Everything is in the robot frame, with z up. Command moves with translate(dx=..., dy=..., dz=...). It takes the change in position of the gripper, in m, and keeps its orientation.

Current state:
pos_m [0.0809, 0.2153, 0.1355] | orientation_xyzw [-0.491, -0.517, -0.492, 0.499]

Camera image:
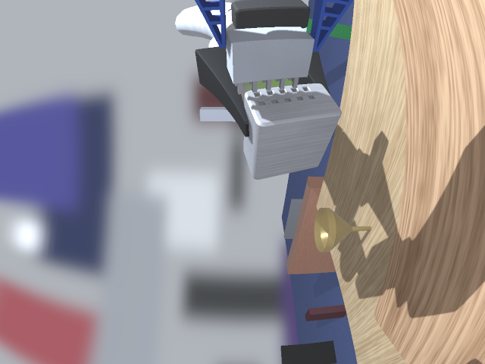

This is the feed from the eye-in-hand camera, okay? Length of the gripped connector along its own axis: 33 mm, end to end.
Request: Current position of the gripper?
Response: [0.0809, 0.2153, 0.1355]
